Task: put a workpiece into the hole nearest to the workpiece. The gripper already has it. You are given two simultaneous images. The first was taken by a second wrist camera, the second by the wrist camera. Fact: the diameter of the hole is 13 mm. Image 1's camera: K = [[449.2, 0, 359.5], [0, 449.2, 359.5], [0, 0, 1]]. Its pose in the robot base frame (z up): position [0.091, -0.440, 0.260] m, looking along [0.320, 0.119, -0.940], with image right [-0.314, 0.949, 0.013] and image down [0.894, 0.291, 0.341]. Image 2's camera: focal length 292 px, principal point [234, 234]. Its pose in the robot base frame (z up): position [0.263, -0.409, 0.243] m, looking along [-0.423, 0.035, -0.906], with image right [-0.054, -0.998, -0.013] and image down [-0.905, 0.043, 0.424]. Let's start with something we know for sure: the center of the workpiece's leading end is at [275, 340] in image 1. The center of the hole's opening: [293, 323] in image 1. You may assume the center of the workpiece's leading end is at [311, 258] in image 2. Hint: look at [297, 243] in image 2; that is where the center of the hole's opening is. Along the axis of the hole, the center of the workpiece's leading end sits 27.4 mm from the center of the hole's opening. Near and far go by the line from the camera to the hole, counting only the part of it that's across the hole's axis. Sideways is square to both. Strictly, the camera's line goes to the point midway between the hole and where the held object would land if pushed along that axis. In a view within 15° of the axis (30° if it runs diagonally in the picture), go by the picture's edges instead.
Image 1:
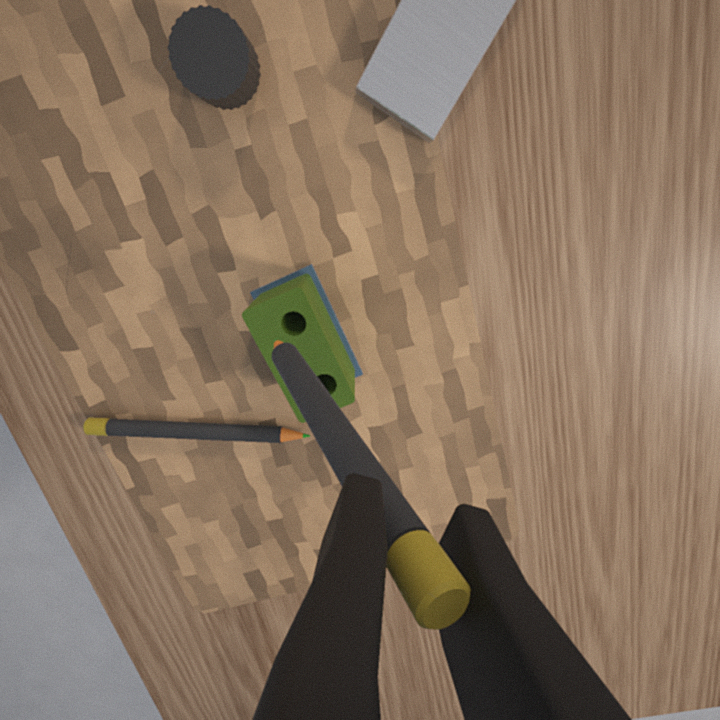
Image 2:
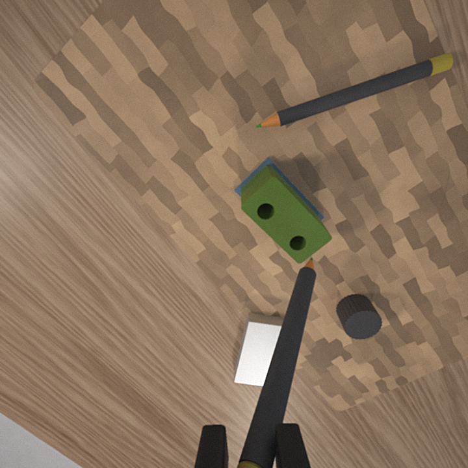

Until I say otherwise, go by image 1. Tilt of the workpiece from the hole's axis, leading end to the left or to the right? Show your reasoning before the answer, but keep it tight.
Leading end at [275, 340]
50 mm back along its center line: [304, 386]
If it were straight, that would be at [252, 384]
The difference has a component of 48.0 px to the right
At about 2.87 px/mm, that's 48.0 / 2.87 = 16.7 mm
Its back end leans asin(16.7 / 50) = 20° that way, so its leading end points to the left
Final answer: left
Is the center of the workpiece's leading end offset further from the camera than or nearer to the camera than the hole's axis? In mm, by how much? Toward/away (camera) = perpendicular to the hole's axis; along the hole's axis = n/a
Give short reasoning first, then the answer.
Image 1: leading end at [275, 340], hole at [293, 323]
Image 2: leading end at [311, 258], hole at [297, 243]
Let g be the gap along the axis, d the offset away from image 1's camera, and s the offset to the right in image 1
s ≈ -4.0 mm
In image 1 it looks 10.4 mm out along the axis: 0.29 g + 0.96 d + 0.03 s = 10.4
In image 2 it looks 13.2 mm out along the axis: 0.49 g - 0.74 d - 0.46 s = 13.2
Solving: g = 27.3 mm, d = 2.7 mm
Final answer: further, 2.7 mm
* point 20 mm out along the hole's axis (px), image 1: [288, 335]
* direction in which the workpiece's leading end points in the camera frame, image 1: [-0.37, -0.36, 0.86]
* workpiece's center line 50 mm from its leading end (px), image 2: [298, 307]
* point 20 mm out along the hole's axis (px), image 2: [303, 255]
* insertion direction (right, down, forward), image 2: [0.01, -0.42, 0.91]
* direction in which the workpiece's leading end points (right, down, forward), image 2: [0.36, -0.47, 0.80]
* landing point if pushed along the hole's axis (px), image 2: [303, 240]
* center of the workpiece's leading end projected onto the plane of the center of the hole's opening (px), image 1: [284, 324]
